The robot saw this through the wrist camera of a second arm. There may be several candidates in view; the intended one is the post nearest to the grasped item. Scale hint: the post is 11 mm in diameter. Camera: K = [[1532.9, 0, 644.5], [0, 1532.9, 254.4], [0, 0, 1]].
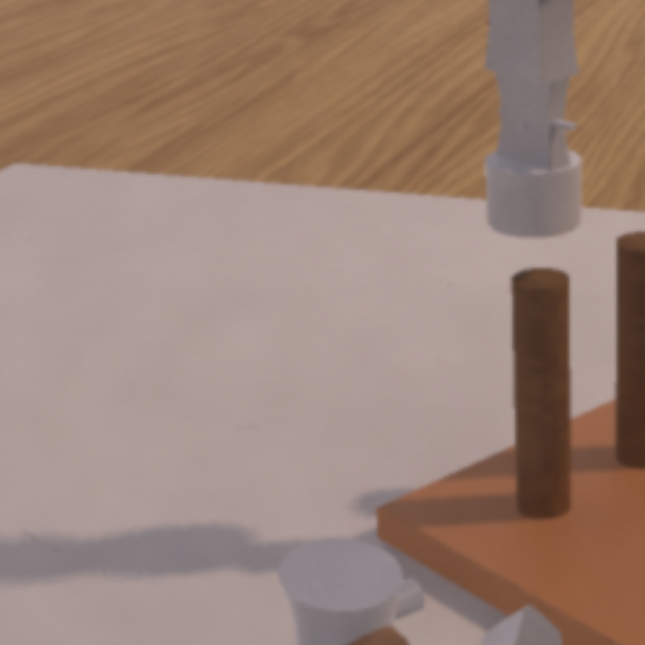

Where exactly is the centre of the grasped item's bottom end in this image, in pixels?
(534, 222)
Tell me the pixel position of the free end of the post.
(540, 278)
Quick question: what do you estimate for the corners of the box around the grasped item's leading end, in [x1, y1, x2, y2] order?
[487, 207, 580, 238]
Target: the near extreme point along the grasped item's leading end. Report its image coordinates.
(534, 238)
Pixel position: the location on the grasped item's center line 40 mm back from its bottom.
(530, 13)
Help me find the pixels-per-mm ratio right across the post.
5.3
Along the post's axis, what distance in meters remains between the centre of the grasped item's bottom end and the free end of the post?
0.0096 m
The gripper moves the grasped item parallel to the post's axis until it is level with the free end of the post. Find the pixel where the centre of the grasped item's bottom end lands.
(535, 269)
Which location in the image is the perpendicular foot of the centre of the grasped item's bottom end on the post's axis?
(539, 230)
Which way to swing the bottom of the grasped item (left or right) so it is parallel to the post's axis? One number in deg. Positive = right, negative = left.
0
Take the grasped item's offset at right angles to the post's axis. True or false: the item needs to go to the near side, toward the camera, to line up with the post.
True
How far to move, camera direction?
4.7 mm toward the camera.
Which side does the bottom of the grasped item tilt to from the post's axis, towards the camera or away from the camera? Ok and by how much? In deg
0°
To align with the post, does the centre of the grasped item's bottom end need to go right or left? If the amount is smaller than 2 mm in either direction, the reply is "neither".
neither
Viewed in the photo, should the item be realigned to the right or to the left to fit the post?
Right
